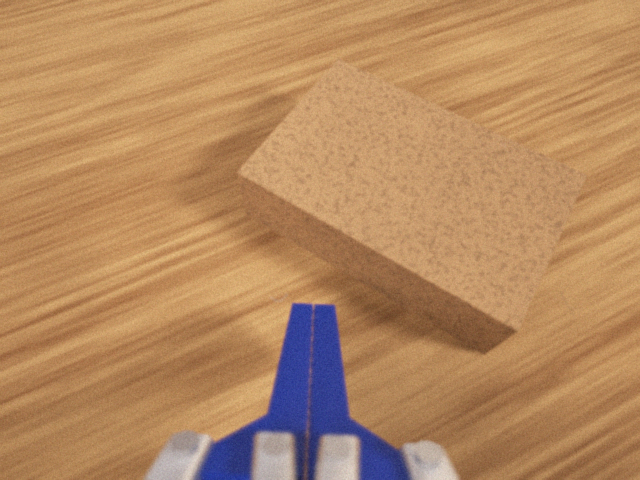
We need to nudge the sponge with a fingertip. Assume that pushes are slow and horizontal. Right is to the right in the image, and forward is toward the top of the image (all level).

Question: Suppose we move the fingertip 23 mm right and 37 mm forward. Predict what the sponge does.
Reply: It slides along with almost no turn.
